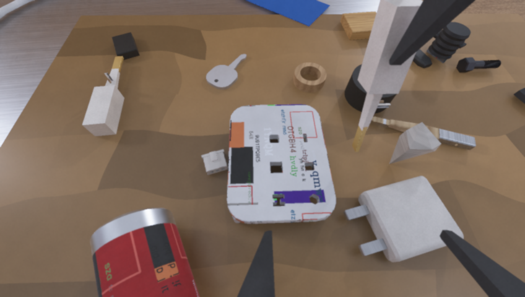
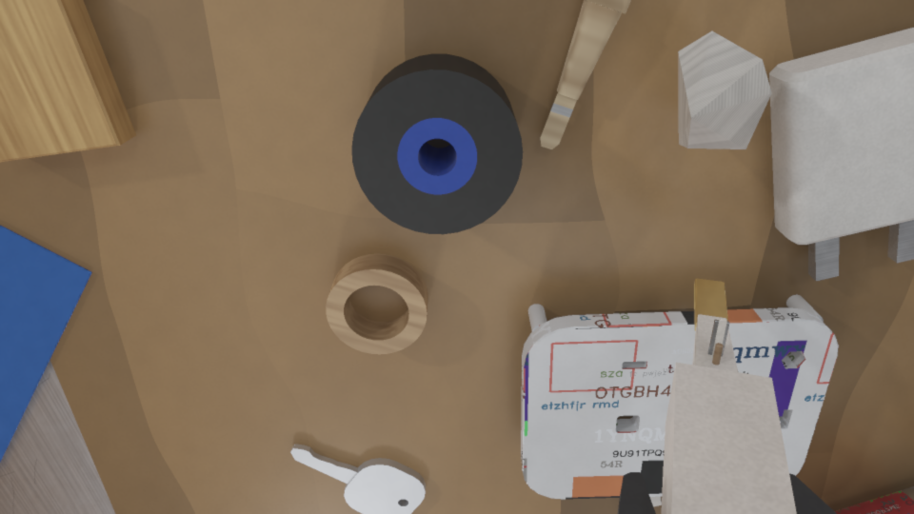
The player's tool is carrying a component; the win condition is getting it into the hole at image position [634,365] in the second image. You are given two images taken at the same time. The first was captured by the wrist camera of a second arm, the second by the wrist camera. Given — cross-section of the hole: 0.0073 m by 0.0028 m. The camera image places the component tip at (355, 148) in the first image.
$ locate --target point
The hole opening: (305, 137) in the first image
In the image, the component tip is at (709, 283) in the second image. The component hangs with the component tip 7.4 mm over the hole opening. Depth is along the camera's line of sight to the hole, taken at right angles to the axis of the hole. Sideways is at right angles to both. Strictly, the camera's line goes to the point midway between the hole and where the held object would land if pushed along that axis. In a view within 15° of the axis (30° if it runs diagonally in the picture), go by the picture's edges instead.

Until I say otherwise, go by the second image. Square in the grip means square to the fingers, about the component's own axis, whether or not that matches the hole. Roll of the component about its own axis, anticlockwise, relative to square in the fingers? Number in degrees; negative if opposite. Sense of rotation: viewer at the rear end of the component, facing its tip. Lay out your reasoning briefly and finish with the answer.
Across its tip, its midline runs from (694, 282) to (723, 285)
Square in the fingers, that would run from (694, 281) to (723, 286)
So it's rolled about 2° anticlockwise
Final answer: 2
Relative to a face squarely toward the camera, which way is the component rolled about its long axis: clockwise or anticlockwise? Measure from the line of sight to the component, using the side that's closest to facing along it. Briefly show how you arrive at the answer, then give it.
Across its tip, its midline runs from (694, 282) to (723, 285)
Square to the camera, that would run from (694, 284) to (723, 283)
So it's rolled about 11° clockwise
Final answer: clockwise
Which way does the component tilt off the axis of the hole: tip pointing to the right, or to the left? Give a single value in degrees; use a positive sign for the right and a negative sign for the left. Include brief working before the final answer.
Tip at (709, 283)
50 mm back along its center line: (716, 415)
If it were straight, that would be at (809, 421)
The difference has a component of 79.6 px to the left
At about 5.65 px/mm, that's 79.6 / 5.65 = 14.1 mm
Its rear end leans asin(14.1 / 50) = 16° that way, so its tip points to the right
Final answer: 16
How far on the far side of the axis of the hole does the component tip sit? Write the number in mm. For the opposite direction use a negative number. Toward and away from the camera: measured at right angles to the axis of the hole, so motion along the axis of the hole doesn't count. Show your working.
The second image: tip at (709, 283), hole at (634, 365)
The first image: tip at (355, 148), hole at (305, 137)
Let g be the gap along the axis, d the offset away from the second image's camera, and s the offset to the right in the second image
s ≈ 27.7 mm
In the second image it looks -12.9 mm out along the axis: 0.65 g + 0.75 d - 0.09 s = -12.9
In the first image it looks 3.0 mm out along the axis: 0.55 g - 0.65 d - 0.52 s = 3.0
Solving: g = 7.5 mm, d = -20.4 mm
Final answer: -20.4
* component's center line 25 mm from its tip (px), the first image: (365, 118)
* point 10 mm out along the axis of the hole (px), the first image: (307, 130)
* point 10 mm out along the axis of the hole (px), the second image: (644, 387)
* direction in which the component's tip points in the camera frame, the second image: [0.32, -0.46, 0.83]
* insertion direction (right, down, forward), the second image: [0.00, -0.47, 0.89]
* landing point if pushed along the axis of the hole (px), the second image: (698, 270)
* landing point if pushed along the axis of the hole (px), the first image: (351, 153)
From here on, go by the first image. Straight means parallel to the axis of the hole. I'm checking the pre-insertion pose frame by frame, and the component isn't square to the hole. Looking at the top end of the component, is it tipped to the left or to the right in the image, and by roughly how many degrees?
To the left, about 10°
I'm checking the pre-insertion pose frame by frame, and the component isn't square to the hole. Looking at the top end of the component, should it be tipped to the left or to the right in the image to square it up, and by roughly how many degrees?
To the right, about 10°
